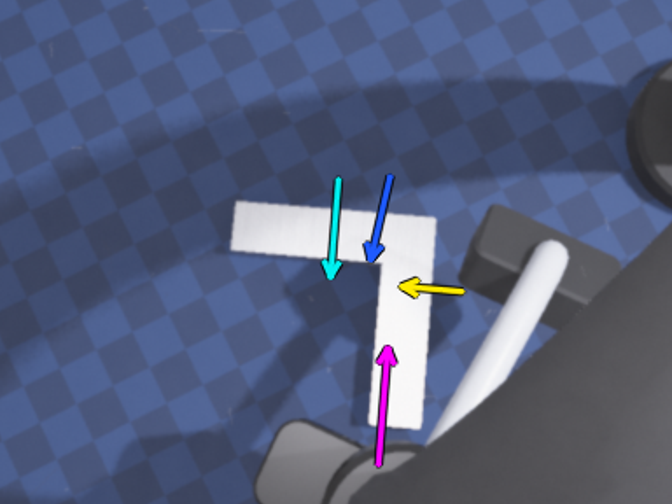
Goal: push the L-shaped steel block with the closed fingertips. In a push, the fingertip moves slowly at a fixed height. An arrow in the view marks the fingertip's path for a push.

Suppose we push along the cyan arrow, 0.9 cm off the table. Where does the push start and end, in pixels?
From [338, 179] to [330, 276]

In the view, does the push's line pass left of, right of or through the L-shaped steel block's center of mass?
Left of it

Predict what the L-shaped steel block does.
It slides, and turns counterclockwise by about 15° (seen from above).
